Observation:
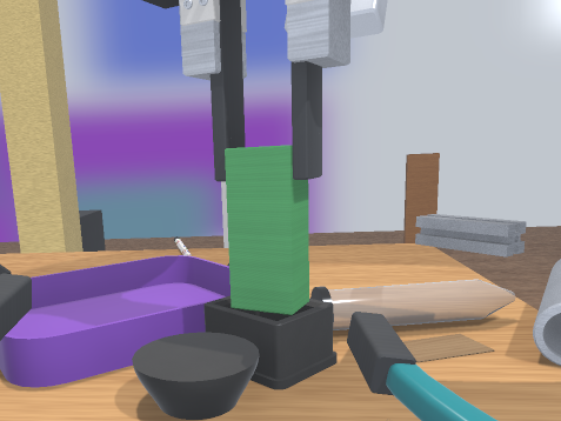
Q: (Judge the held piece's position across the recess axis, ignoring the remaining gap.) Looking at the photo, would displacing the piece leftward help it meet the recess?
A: Yes
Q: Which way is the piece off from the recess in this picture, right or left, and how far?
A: Right, 2 mm
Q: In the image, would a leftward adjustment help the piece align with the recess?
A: Yes
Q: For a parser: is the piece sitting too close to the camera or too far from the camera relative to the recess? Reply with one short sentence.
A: It is too close to the camera.
